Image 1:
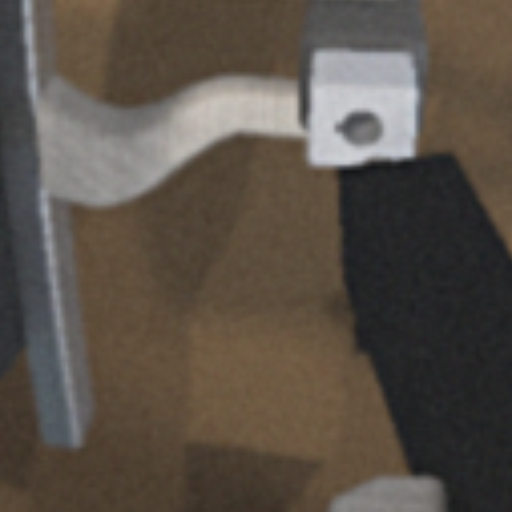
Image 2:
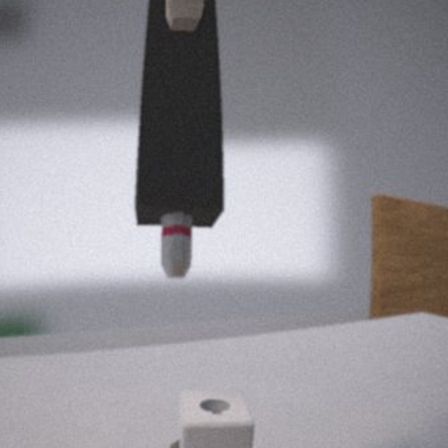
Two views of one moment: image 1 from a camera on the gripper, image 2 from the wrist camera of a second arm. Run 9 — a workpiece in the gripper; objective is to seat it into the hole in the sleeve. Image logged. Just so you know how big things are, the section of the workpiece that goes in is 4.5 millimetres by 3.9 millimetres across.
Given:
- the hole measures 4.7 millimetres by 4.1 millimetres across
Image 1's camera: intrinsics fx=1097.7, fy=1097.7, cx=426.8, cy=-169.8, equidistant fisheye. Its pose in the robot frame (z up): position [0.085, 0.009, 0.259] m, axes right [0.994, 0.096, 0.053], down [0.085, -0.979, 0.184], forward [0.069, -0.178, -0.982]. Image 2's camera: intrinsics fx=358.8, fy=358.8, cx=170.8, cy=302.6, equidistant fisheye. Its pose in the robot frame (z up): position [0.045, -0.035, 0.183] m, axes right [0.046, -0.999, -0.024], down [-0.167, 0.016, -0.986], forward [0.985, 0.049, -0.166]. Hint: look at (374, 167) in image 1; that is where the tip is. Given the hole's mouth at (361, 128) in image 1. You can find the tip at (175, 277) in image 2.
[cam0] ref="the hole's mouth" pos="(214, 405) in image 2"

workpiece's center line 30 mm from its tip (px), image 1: (485, 414)
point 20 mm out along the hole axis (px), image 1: (361, 241)
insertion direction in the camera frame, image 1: [-0.05, -0.21, 0.98]
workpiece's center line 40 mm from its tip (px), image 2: (180, 32)
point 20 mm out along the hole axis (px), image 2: (219, 251)
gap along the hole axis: 16.7 mm
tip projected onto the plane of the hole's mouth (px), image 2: (175, 402)
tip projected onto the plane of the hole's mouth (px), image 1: (373, 81)

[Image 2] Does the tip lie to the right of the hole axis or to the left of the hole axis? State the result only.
left

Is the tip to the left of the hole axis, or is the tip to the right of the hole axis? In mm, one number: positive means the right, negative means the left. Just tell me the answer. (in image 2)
-5.2

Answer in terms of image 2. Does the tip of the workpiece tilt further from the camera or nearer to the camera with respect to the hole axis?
nearer

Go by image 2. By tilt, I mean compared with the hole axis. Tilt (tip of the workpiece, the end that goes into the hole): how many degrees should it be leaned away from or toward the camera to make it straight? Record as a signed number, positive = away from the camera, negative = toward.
12.0°
